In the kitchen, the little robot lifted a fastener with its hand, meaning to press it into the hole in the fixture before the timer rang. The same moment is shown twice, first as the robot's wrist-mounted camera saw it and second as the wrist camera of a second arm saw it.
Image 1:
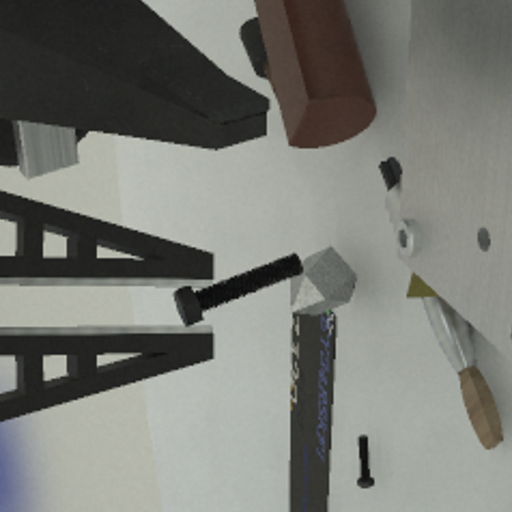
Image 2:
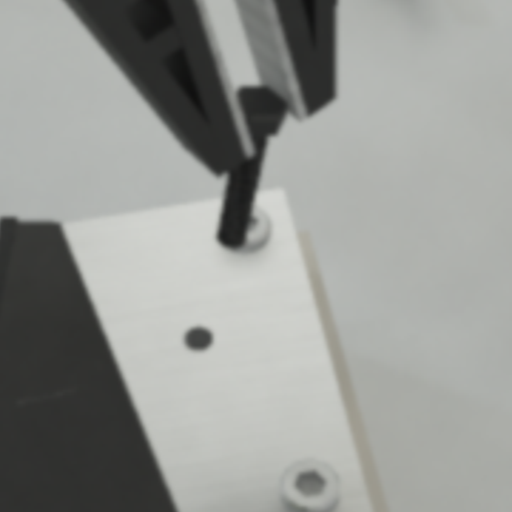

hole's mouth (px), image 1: (483, 239)
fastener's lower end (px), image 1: (298, 263)
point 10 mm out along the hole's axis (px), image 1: (415, 247)
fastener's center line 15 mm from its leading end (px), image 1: (190, 305)
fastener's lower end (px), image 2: (230, 239)
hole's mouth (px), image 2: (198, 338)
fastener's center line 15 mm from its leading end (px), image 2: (257, 113)
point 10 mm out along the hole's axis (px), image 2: (194, 281)
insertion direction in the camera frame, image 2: [0.06, 0.63, 0.77]
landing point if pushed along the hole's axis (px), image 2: (237, 381)
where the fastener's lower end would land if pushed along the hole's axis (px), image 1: (460, 243)
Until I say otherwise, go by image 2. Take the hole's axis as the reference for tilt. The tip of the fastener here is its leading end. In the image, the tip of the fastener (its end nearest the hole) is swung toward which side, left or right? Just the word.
left
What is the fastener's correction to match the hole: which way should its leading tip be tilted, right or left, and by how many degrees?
Right, 11 degrees
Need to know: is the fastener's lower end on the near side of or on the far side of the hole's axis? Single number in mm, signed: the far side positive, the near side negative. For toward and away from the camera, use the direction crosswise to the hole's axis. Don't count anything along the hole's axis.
-5.7
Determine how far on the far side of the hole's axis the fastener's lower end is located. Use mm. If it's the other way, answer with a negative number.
-5.7
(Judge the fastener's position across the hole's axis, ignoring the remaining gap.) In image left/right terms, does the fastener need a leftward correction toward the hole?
Yes
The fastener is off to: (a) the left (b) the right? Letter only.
b
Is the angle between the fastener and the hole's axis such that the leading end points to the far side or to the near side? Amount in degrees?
near side, 8 degrees
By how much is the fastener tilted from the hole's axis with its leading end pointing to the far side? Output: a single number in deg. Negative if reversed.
-8
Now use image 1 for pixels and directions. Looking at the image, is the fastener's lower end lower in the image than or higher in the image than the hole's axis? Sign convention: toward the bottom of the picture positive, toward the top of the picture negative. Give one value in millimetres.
0.2
